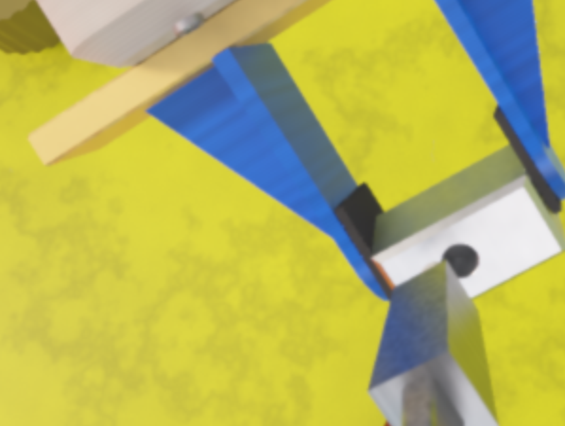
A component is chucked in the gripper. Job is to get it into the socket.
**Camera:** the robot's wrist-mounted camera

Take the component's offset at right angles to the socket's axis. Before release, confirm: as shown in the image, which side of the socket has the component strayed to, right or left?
Left

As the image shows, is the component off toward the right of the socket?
No

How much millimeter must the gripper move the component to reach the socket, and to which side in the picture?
3 mm to the right

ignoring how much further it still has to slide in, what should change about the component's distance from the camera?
make it farther

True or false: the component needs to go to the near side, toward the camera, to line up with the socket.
False

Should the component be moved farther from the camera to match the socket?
Yes
